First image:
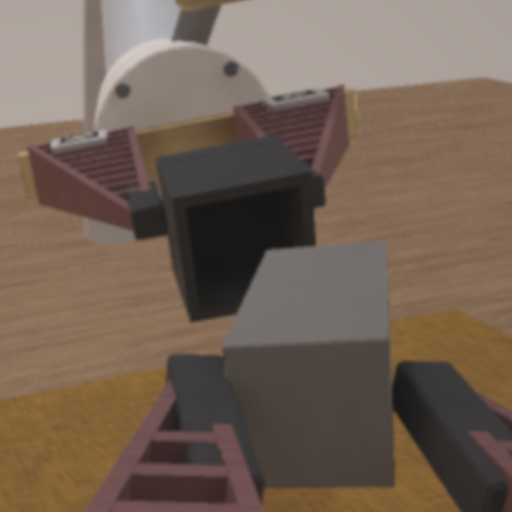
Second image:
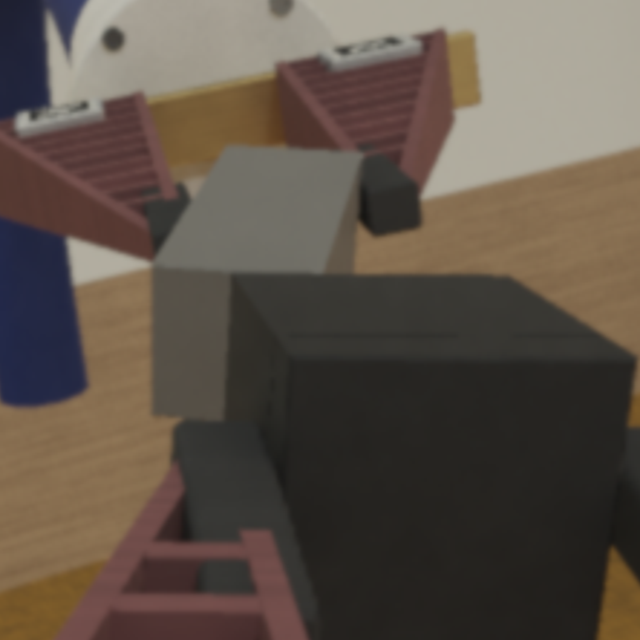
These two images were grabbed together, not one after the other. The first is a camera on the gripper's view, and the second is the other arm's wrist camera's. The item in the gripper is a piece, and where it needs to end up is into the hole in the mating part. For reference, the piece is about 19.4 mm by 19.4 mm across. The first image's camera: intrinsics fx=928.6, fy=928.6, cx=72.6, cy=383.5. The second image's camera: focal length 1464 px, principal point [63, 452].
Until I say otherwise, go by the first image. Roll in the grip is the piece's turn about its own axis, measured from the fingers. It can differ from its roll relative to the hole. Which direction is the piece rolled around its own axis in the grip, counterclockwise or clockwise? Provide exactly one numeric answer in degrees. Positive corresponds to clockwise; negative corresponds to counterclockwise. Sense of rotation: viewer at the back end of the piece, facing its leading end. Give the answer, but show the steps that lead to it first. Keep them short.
Across its leading end, its midline runs from [271, 304] to [388, 296]
Square in the fingers, that would run from [272, 294] to [388, 307]
So it's rolled about 11° counterclockwise
So: -11

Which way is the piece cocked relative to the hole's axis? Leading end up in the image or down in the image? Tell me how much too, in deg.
Down, 6°

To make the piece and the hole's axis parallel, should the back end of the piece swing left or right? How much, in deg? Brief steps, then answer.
Leading end at [329, 300]
50 mm back along its center line: [309, 413]
If it were straight, that would be at [437, 457]
The difference has a component of 127.1 px left
At about 8.02 px/mm, that's 127.1 / 8.02 = 15.8 mm
Its back end leans asin(15.8 / 50) = 18° that way, so its leading end points right
So: Right, 18°

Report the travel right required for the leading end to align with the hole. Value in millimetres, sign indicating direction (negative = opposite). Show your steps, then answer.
Leading end at [329, 300], hole at [248, 250]
Gap along the axis ≈ 27.0 mm
Pushed straight in, it lands at [292, 247]
Its miss has a component of 43.8 px right
Scale that way ≈ 5.05 px/mm
Offset = 43.8 / 5.05 = 8.7 mm
So: -8.7

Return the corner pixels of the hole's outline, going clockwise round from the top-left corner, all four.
[185, 207], [300, 185], [308, 291], [200, 311]

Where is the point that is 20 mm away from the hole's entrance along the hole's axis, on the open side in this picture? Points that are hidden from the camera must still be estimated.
[269, 288]

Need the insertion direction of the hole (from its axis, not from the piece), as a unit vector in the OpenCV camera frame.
[-0.02, -0.47, 0.88]

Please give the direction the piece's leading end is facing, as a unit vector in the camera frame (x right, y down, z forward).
[0.29, -0.36, 0.89]

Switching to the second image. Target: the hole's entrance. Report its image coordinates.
[359, 407]

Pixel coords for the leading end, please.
[232, 349]

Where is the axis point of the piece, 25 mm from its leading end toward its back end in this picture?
[264, 275]

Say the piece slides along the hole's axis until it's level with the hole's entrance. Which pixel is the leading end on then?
[271, 417]
